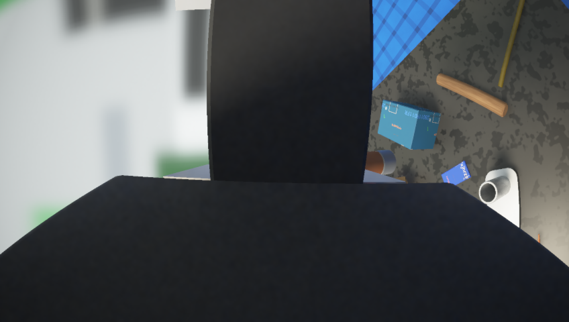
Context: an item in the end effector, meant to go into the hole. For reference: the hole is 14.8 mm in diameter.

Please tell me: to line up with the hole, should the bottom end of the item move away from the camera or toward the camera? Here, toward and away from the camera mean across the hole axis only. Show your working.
Leading end at (389, 161), hole at (487, 192)
Gap along the axis ≈ 86.4 mm
Pushed straight in, it lands at (458, 155)
Its miss has a component of 22.2 px away from the camera
Scale that way ≈ 1.02 px/mm
Offset = 22.2 / 1.02 = 21.8 mm
Final answer: toward
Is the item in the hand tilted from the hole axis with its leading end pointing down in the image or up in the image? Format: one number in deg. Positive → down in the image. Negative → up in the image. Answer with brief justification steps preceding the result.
Leading end at (389, 161)
10 mm back along its center line: (376, 163)
If it were straight, that would be at (376, 162)
The difference has a component of 0.7 px down in the image
At about 1.76 px/mm, that's 0.7 / 1.76 = 0.4 mm
Its rear end leans asin(0.4 / 10) = 2° that way, so its leading end points up in the image
Final answer: -2
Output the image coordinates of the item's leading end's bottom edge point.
(391, 171)
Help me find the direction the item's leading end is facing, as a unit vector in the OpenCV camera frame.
[0.96, -0.10, 0.26]
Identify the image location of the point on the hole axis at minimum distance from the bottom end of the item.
(426, 218)
